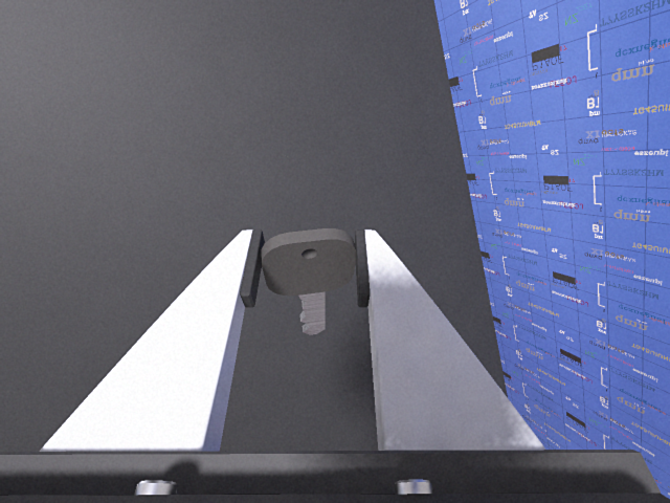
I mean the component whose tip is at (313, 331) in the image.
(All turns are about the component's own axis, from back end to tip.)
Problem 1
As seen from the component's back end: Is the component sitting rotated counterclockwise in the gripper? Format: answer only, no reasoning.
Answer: Yes

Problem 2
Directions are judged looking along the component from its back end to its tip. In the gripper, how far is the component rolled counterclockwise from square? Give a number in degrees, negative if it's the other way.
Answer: 9
